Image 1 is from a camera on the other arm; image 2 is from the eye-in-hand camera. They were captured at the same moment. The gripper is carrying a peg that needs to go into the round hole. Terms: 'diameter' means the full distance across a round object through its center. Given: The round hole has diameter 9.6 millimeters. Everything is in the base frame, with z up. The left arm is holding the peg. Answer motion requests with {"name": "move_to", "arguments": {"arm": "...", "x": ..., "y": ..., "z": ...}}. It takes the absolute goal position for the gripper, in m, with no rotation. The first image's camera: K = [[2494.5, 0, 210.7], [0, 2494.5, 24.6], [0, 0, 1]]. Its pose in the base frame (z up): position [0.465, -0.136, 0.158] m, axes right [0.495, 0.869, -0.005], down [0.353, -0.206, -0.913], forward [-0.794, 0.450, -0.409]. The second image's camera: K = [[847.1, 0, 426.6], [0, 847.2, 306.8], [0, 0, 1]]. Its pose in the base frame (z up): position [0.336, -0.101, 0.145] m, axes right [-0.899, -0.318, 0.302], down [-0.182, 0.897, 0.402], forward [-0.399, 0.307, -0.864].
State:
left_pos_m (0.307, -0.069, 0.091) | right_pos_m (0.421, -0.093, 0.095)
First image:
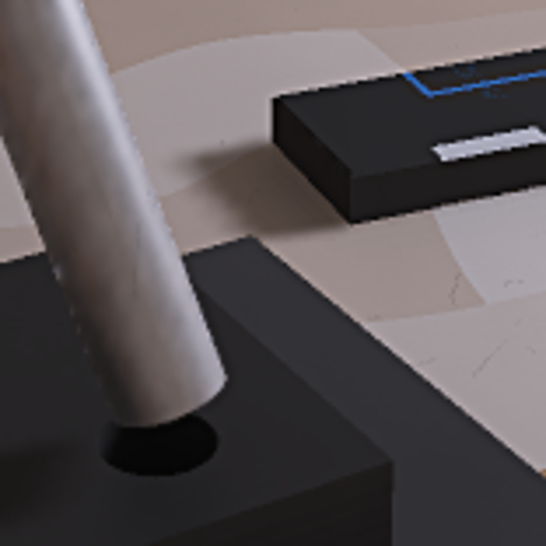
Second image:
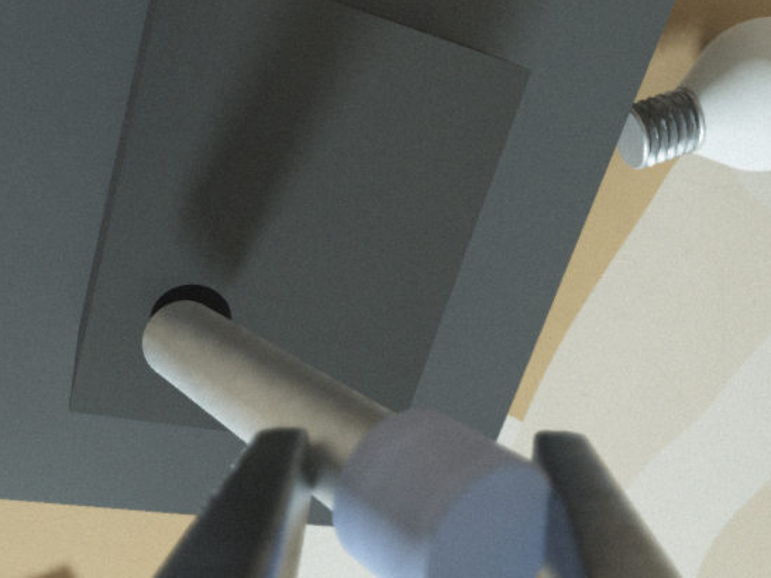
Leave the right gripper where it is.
{"name": "move_to", "arguments": {"arm": "right", "x": 0.421, "y": -0.093, "z": 0.095}}
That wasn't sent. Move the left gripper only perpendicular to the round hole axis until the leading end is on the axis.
{"name": "move_to", "arguments": {"arm": "left", "x": 0.306, "y": -0.069, "z": 0.091}}
